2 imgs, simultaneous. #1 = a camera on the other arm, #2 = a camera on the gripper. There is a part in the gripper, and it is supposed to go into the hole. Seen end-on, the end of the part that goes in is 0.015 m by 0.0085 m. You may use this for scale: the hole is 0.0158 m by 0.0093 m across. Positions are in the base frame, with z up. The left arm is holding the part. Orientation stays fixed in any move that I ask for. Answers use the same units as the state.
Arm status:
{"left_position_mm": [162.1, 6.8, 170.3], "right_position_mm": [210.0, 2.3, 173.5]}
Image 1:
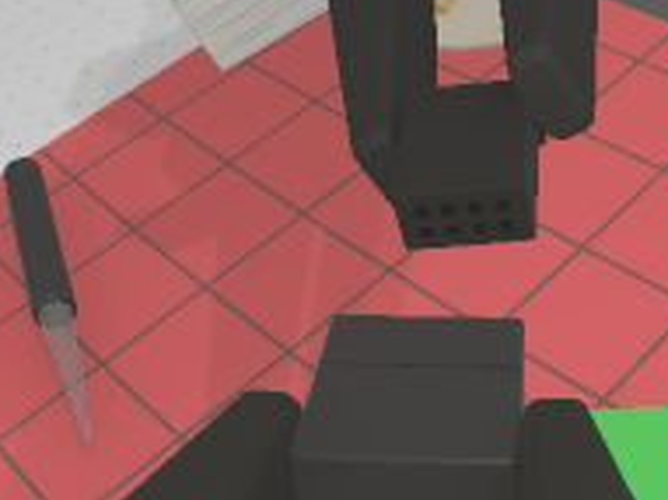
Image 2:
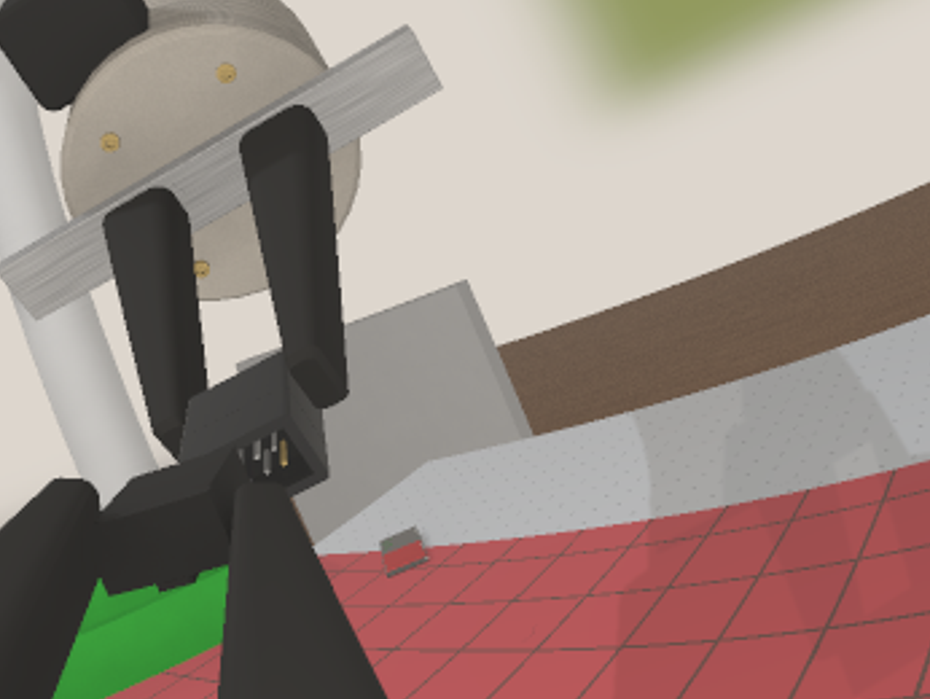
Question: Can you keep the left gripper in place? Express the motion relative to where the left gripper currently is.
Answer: [0.0, 0.0, 0.0]
